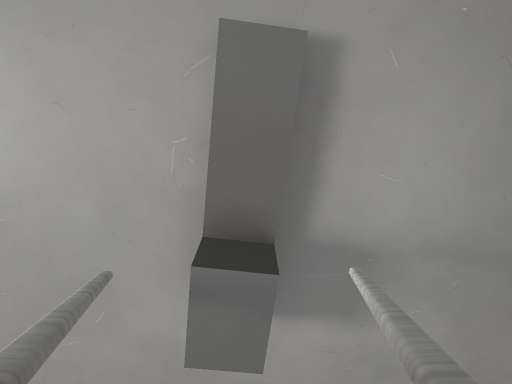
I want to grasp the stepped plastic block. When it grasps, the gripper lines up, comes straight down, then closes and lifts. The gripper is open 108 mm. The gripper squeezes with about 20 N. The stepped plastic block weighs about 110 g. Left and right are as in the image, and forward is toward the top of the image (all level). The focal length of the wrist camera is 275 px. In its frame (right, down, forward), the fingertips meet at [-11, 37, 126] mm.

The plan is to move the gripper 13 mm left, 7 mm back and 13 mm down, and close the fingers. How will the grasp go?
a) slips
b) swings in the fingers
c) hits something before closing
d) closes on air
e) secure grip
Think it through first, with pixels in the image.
Open fingertips: [101, 271] and [313, 268]
Their height above the table: 19 mm
Way in: clear.
The fingers overlap it by 21 mm from their tips.
Width at the pads: 38 mm
Once gripped, the pads press on it about 10° from head-on.
Weight: about 110 g
Center of mass: [238, 244], 12 mm horizontally from the middle of where it's gripped
The pads can hold that.
Answer: e
